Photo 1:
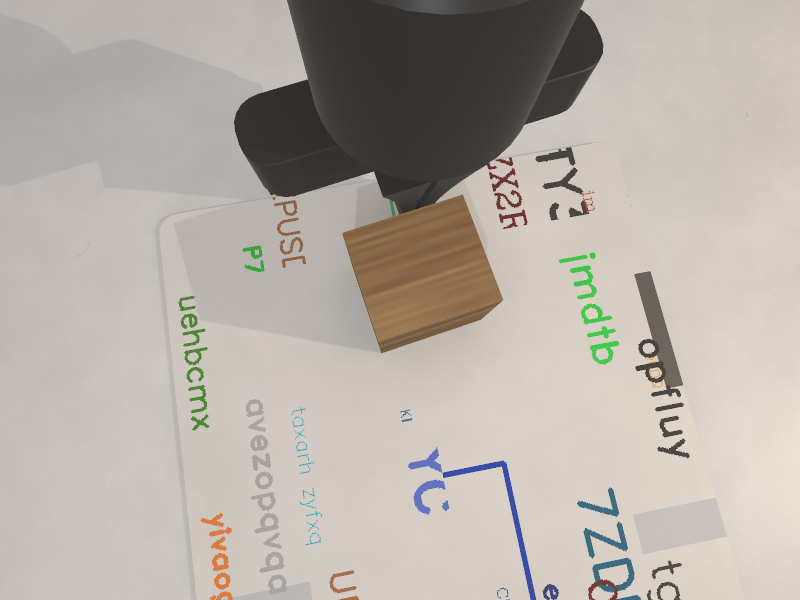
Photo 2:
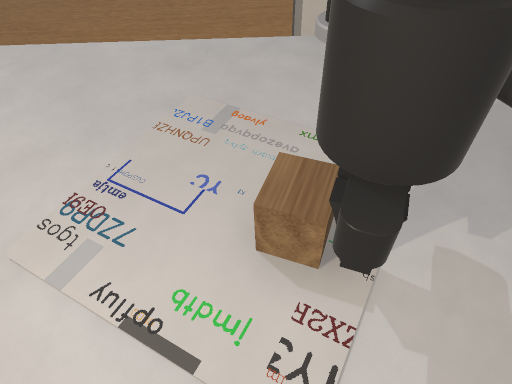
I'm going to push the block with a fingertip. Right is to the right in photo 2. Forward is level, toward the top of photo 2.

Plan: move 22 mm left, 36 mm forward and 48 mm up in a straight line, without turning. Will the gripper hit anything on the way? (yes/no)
yes
